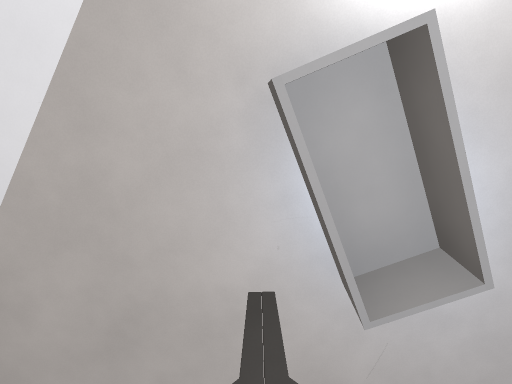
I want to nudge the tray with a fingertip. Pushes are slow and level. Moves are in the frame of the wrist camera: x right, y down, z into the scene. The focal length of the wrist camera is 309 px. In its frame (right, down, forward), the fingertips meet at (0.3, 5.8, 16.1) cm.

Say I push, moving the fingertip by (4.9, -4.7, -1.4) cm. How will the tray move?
It slides along with almost no turn.

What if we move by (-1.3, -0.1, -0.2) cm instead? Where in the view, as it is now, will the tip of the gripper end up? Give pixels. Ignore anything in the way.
(235, 302)

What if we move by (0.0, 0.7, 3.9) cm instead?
(260, 292)

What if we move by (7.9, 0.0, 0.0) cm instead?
(414, 303)

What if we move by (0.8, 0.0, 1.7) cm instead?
(275, 292)

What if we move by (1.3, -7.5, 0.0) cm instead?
(287, 158)
